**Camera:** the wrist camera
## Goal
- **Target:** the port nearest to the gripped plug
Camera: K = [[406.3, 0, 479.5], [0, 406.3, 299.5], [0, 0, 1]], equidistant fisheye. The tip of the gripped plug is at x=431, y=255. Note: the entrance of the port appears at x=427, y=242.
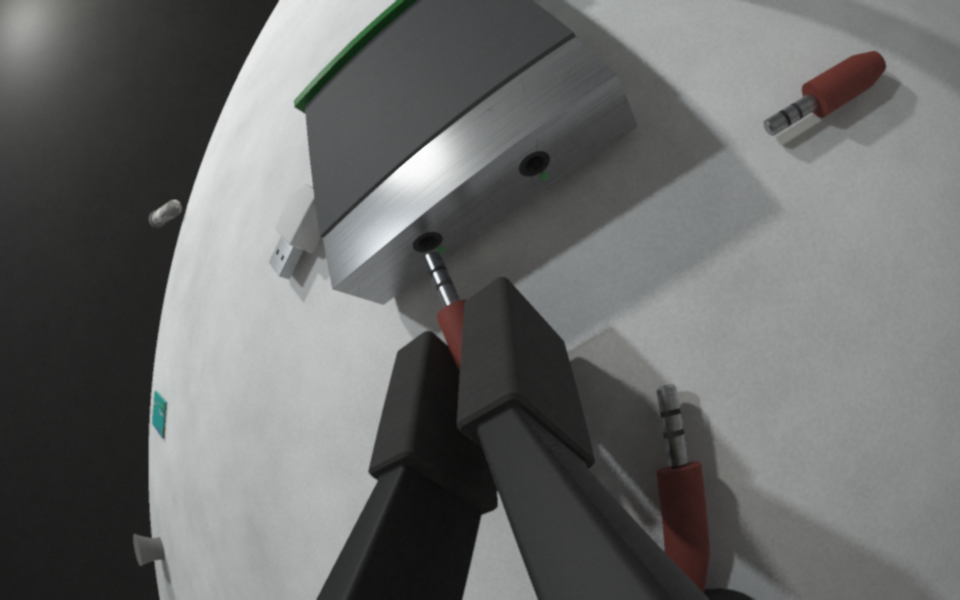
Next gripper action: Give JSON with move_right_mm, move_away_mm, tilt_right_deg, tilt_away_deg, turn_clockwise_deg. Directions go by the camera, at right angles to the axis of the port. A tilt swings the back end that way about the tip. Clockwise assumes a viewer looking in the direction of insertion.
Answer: {"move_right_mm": 0.2, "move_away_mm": 0.4, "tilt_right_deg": -3, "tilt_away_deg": 1, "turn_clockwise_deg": 0}
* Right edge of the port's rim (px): x=437, y=238
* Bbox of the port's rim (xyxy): [418, 235, 437, 248]
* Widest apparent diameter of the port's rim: 20 px
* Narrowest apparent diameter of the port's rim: 12 px
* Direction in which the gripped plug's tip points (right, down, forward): [-0.39, -0.81, 0.44]
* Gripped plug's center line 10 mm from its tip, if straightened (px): x=446, y=295
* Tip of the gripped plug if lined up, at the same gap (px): x=432, y=256
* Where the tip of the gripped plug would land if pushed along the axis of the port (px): x=426, y=241
